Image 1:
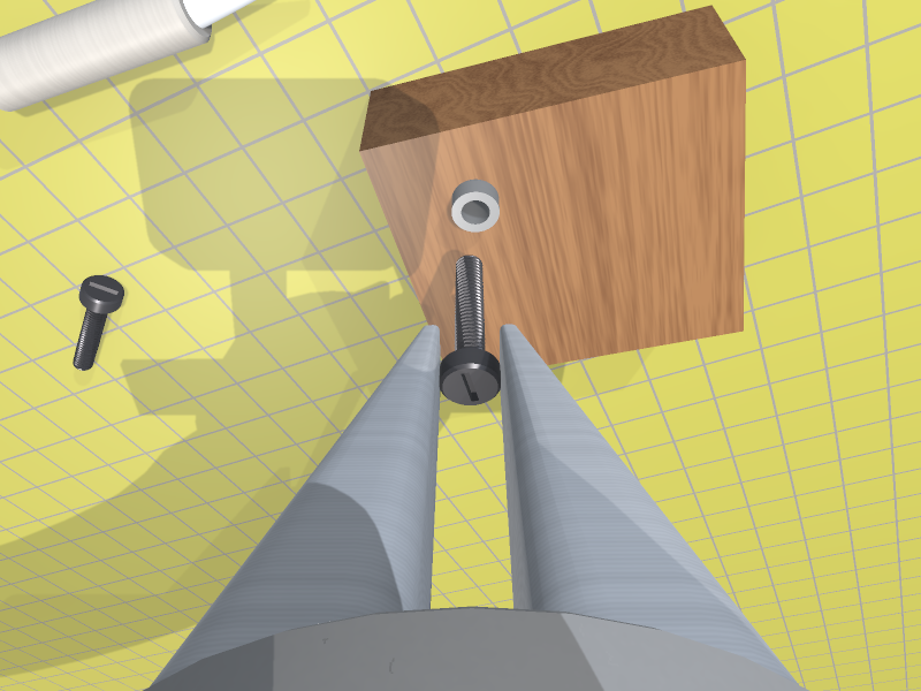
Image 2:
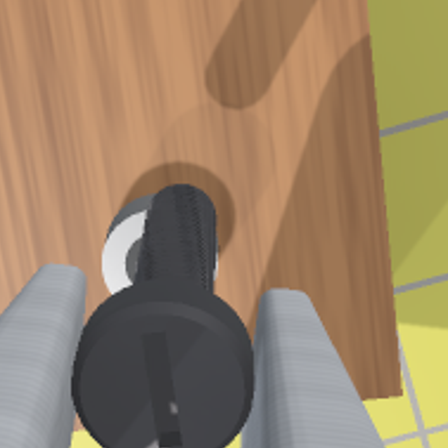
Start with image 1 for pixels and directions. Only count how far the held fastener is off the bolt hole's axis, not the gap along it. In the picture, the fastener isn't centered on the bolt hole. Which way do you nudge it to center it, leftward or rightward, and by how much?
Rightward, 1.5 mm
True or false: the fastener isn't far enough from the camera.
False
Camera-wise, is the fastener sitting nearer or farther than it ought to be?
farther
